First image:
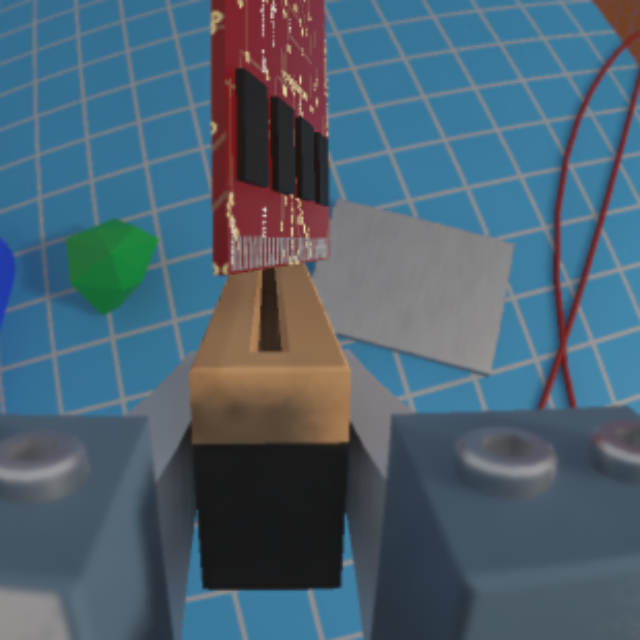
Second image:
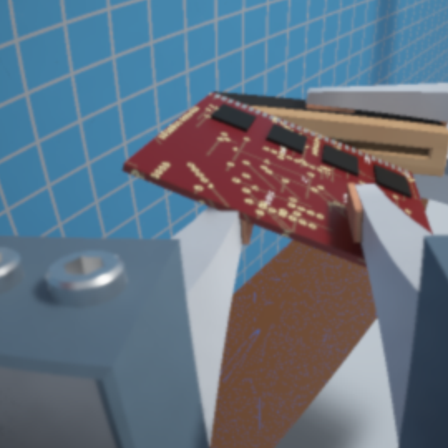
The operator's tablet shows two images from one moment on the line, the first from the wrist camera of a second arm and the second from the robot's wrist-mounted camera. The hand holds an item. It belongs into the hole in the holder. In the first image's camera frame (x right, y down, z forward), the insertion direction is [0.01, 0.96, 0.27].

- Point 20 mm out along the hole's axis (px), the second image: [333, 166]
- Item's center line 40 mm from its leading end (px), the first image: [285, 7]
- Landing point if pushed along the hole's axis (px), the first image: [289, 286]
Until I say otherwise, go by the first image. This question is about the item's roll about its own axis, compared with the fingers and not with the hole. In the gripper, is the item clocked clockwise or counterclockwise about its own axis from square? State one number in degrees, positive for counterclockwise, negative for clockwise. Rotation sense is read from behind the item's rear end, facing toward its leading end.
-22
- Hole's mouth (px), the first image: [269, 292]
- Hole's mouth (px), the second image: [327, 142]
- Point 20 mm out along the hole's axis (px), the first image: [267, 150]
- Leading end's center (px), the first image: [289, 264]
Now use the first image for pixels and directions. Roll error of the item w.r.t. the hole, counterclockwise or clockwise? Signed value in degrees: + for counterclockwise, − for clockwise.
-15
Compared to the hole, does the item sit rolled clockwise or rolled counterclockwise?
Clockwise
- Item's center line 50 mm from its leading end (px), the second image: [295, 208]
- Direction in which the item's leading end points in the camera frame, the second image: [0.10, -0.36, 0.93]
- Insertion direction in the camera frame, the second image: [0.00, -0.37, 0.93]
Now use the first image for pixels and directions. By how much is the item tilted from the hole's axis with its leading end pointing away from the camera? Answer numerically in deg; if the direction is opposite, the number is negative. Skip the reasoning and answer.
-6
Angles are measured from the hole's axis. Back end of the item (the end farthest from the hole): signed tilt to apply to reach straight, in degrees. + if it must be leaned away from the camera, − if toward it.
-6°
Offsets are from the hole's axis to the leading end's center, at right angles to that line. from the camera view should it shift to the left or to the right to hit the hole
to the left
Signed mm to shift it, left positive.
3.0 mm
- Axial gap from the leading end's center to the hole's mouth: 3.3 mm
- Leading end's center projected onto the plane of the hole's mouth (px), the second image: [311, 130]
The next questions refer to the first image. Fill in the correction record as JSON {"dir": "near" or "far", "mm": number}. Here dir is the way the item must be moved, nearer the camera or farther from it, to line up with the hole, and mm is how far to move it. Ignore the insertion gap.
{"dir": "near", "mm": 5.0}
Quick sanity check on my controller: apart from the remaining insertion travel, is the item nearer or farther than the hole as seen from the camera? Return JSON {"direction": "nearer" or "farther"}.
{"direction": "farther"}
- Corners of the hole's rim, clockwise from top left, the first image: [262, 264], [275, 263], [281, 348], [257, 348]
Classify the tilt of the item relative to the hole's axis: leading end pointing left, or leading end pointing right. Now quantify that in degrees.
0 degrees
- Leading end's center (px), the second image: [312, 134]
